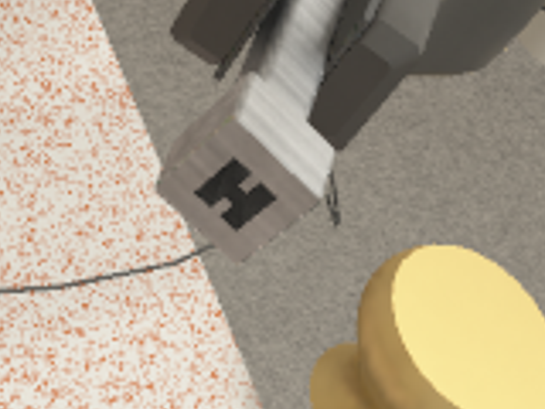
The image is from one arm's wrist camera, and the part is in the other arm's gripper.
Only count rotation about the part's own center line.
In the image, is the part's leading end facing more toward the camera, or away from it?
toward

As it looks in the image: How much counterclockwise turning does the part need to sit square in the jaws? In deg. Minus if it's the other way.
10.9

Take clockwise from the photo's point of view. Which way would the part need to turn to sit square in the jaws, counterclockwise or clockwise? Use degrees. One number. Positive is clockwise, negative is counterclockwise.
-10.9

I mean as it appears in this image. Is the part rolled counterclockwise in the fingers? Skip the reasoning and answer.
no
